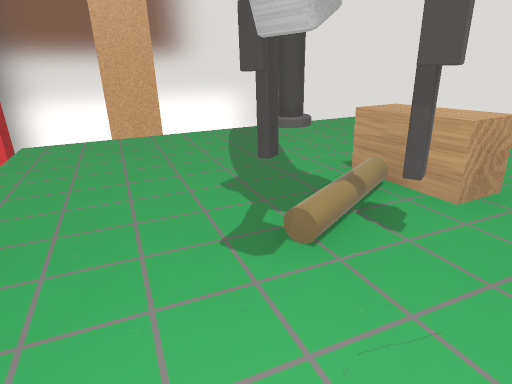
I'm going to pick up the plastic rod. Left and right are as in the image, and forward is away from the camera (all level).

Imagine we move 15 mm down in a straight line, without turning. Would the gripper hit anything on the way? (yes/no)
no
